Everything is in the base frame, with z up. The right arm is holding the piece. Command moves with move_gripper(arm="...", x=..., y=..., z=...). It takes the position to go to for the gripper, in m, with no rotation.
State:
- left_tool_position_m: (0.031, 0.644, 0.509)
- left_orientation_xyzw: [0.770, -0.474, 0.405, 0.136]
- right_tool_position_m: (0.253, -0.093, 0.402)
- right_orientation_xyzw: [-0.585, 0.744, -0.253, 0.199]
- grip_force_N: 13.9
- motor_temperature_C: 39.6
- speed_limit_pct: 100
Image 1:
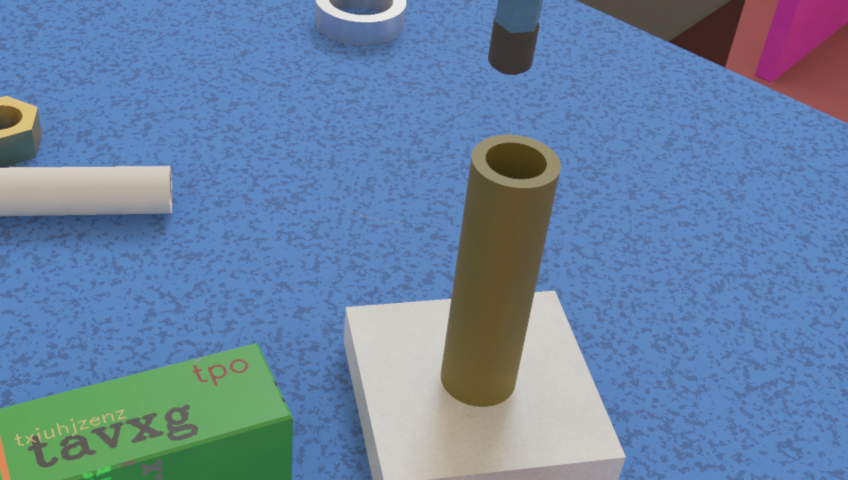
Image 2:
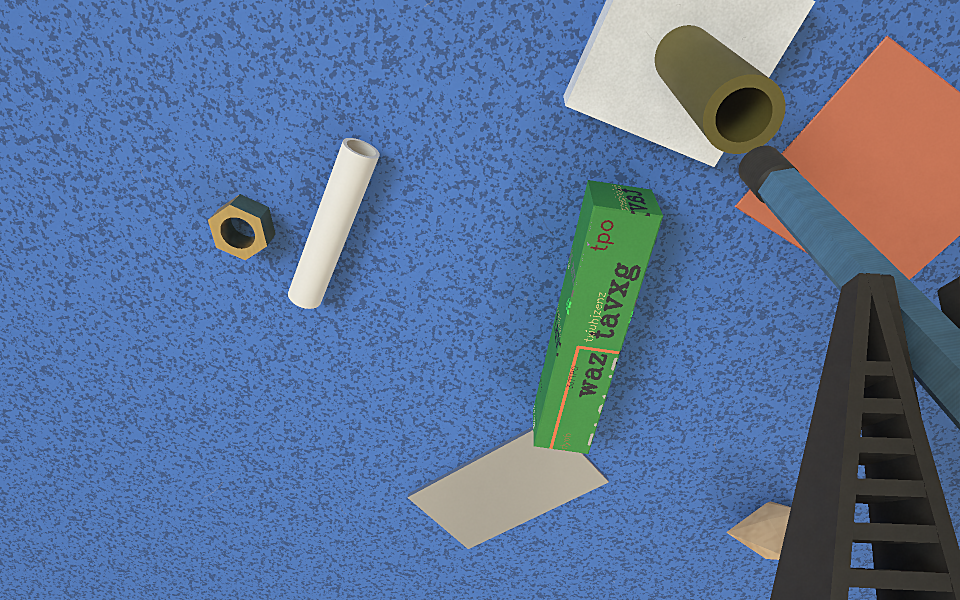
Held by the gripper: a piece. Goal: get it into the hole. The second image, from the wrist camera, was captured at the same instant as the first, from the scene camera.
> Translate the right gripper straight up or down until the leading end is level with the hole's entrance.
move_gripper(arm="right", x=0.253, y=-0.093, z=0.381)

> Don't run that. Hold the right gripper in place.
move_gripper(arm="right", x=0.253, y=-0.093, z=0.402)
